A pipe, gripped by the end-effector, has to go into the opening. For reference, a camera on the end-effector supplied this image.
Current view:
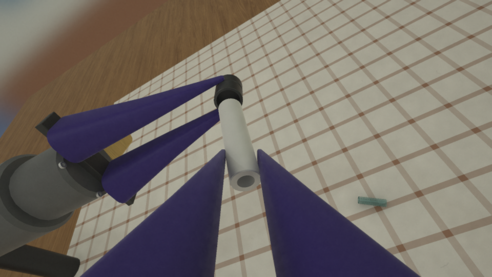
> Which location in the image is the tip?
(230, 108)
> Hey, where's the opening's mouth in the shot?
(228, 101)
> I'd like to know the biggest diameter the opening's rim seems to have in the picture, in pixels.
24
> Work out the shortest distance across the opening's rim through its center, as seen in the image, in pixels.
21
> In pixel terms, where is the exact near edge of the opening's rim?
(228, 90)
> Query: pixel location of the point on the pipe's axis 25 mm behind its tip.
(235, 133)
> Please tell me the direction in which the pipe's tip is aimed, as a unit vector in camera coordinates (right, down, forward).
[-0.16, -0.63, 0.76]
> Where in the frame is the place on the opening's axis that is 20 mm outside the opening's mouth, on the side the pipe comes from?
(227, 116)
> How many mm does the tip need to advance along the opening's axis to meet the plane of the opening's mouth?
6.5 mm
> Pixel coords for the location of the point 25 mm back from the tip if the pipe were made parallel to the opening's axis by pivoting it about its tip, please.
(229, 130)
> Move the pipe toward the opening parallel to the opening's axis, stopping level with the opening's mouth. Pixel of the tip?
(230, 103)
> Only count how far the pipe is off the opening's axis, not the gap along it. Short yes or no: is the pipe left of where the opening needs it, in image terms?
No
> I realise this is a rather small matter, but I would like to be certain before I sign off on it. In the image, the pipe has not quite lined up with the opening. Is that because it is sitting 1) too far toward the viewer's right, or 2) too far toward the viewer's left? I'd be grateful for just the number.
1
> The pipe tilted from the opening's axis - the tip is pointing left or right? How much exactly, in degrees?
8° left
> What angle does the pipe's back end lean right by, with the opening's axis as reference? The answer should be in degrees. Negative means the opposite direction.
8
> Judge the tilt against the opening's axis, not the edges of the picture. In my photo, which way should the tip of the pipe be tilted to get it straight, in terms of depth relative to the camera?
Away from the camera
